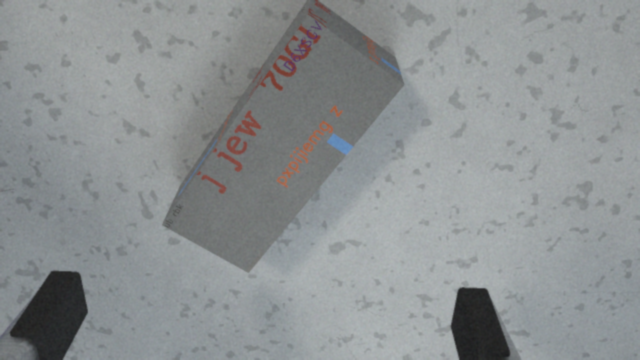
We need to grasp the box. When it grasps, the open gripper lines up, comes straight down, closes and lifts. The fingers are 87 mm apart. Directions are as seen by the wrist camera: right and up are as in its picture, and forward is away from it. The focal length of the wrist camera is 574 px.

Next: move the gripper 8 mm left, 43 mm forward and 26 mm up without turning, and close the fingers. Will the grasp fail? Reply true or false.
true

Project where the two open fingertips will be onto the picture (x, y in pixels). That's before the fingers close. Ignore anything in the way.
[116, 182] and [395, 193]

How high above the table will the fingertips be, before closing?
29 mm

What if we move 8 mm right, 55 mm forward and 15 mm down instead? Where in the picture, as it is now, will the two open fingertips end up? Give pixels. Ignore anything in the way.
[178, 306] and [440, 316]

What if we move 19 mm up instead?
[85, 212] and [453, 228]
